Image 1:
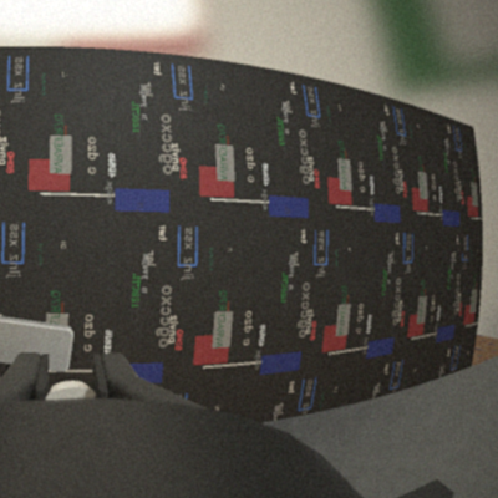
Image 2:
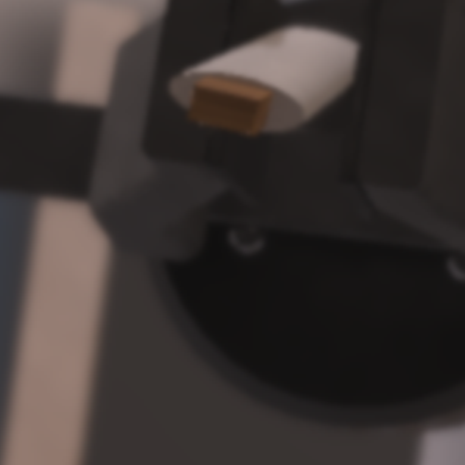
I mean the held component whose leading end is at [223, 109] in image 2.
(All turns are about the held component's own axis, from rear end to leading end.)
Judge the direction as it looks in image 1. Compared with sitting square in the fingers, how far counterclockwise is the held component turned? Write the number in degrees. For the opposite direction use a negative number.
7
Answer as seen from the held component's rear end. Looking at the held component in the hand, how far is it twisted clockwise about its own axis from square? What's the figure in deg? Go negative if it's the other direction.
-7
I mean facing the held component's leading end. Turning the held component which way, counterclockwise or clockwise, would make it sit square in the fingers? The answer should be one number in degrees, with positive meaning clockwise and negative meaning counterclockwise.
-7
